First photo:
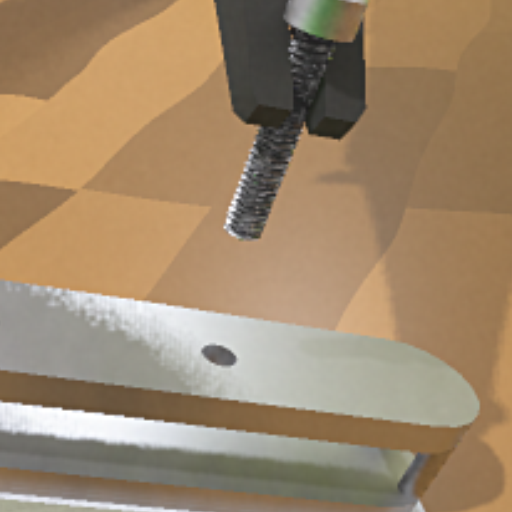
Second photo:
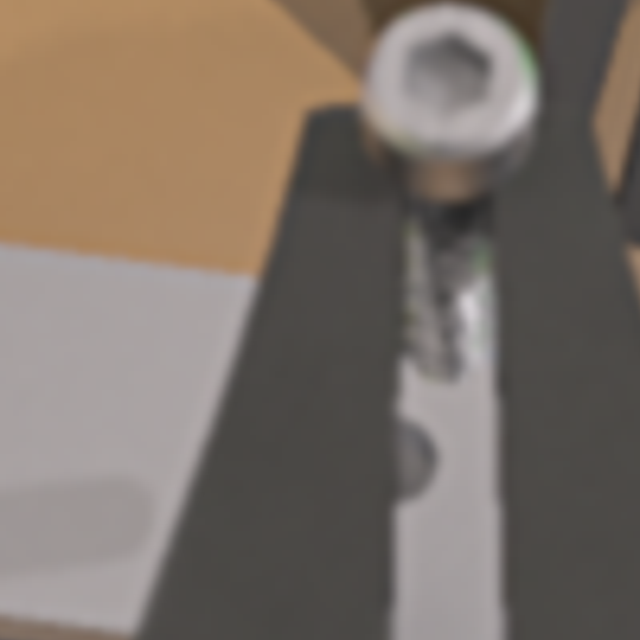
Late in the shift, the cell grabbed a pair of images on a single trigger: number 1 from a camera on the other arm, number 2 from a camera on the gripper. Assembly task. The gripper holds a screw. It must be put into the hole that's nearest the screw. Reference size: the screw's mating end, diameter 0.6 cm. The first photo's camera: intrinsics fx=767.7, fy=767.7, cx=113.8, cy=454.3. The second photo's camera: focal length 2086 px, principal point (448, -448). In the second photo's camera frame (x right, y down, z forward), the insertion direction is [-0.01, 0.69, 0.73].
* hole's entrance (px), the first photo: (219, 355)
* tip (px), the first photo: (241, 232)
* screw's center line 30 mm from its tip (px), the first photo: (323, 13)
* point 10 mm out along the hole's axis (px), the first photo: (238, 305)
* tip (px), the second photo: (447, 342)
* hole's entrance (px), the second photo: (395, 460)
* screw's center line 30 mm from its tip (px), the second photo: (447, 104)
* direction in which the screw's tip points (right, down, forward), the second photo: [0.00, 0.70, 0.71]
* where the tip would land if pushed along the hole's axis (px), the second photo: (444, 467)
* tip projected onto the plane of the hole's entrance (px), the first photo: (199, 352)
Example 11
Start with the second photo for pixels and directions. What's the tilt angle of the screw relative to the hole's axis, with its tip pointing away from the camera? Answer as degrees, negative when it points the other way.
-1
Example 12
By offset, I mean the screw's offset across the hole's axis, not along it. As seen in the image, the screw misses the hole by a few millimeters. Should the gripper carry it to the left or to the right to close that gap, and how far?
To the left, 3.6 mm
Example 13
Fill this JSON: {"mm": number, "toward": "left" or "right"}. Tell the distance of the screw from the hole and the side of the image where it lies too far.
{"mm": 3.6, "toward": "right"}
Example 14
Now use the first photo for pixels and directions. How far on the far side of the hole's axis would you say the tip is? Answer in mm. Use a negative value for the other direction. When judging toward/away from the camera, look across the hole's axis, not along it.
-1.2
